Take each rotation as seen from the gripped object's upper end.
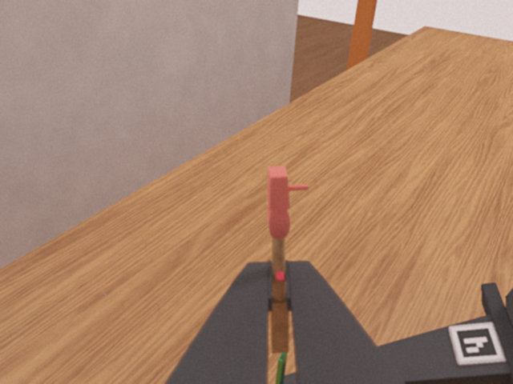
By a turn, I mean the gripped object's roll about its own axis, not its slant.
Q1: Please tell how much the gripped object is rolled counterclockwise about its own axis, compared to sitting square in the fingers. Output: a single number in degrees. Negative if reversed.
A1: 4.2

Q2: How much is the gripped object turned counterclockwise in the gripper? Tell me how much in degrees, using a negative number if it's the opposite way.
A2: 4.2
